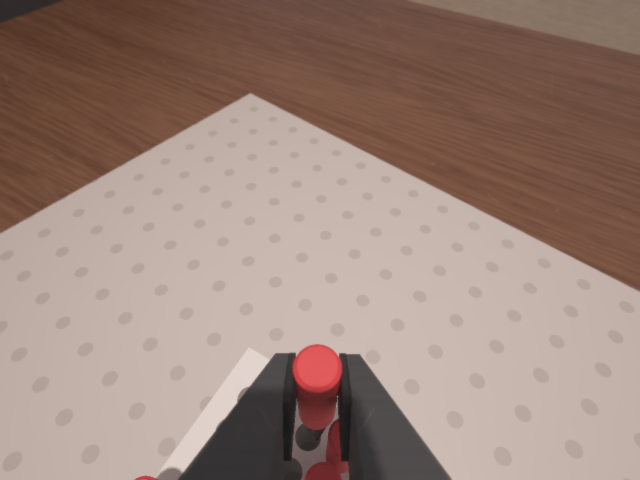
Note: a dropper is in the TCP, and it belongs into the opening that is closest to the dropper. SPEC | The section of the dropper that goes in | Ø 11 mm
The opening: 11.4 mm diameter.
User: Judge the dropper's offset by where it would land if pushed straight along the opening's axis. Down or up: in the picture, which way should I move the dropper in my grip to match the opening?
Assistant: up
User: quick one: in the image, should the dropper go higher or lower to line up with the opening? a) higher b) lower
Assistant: a
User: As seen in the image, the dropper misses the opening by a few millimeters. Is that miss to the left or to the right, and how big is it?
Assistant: To the right, 3.6 mm
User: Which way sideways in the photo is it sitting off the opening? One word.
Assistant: right
